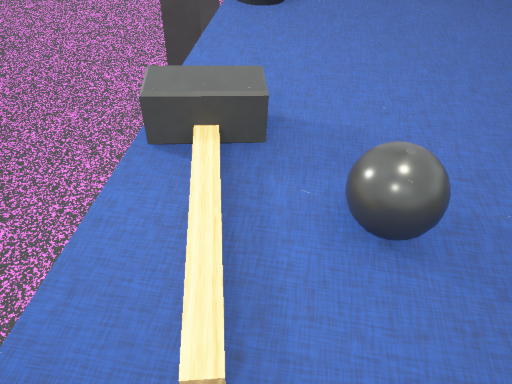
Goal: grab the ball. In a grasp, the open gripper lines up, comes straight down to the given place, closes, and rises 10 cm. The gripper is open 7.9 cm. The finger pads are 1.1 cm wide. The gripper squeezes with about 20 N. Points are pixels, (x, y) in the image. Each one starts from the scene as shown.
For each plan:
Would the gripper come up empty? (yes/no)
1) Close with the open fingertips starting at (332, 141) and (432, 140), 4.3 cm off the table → yes
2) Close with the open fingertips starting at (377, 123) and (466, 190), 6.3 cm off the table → yes
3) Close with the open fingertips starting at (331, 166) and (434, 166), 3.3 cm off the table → yes
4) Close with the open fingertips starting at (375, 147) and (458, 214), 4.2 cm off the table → no
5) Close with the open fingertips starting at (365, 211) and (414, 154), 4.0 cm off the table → no
